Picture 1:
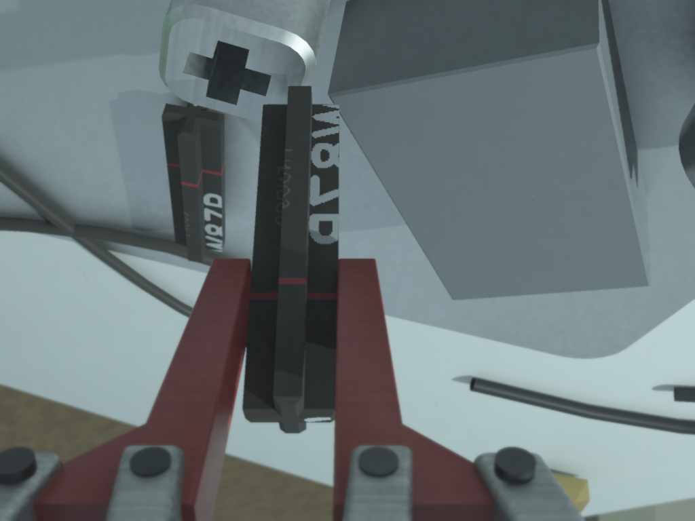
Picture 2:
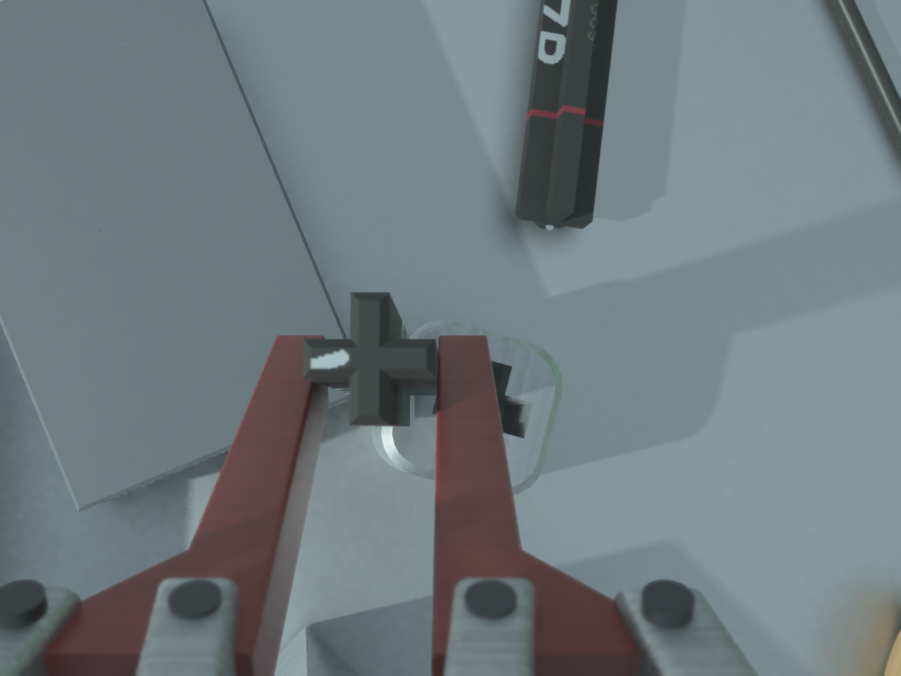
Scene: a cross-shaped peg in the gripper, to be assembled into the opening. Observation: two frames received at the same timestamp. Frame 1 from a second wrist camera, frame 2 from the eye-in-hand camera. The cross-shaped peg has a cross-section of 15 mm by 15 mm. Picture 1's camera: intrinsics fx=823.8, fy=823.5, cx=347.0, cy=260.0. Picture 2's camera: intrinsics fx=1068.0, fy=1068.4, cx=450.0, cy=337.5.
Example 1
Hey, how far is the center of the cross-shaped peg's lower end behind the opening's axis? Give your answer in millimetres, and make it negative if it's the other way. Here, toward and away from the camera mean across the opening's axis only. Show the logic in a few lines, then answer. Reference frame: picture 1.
Tip at (301, 108), opening at (226, 74)
Gap along the axis ≈ 3.0 mm
Pushed straight in, it lands at (304, 96)
Its miss has a component of 0.9 px away from the viewer
Scale that way ≈ 3.33 px/mm
Offset = 0.9 / 3.33 = 0.3 mm
So: +0.3

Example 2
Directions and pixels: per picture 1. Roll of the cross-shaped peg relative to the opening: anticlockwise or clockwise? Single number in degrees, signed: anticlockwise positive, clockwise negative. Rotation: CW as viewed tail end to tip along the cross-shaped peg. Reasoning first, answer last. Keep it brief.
Across its tip, its midline runs from (269, 108) to (334, 108)
Matched to the opening, that would run from (269, 102) to (333, 113)
So it's rolled about 15° anticlockwise
So: +15

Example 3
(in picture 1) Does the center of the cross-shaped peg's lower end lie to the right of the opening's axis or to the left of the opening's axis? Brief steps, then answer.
Tip at (301, 108), opening at (226, 74)
Gap along the axis ≈ 3.0 mm
Pushed straight in, it lands at (304, 96)
Its miss has a component of 80.8 px to the right
Scale that way ≈ 5.08 px/mm
Offset = 80.8 / 5.08 = 15.9 mm
So: right

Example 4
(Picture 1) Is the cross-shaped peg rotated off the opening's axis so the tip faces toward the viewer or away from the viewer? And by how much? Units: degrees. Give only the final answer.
away, 2 deg

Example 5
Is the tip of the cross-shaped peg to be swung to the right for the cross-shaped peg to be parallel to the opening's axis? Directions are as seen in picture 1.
yes

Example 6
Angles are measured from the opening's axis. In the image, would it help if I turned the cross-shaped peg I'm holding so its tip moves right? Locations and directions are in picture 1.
Yes
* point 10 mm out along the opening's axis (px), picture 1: (215, 112)
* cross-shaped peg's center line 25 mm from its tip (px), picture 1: (297, 212)
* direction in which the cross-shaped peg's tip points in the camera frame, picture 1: [0.00, -0.86, 0.51]
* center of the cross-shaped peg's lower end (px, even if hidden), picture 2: (397, 382)
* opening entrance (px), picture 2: (482, 408)
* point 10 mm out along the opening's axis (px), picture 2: (492, 406)
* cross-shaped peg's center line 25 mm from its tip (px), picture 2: (389, 375)
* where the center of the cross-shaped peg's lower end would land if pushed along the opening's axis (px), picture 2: (396, 383)
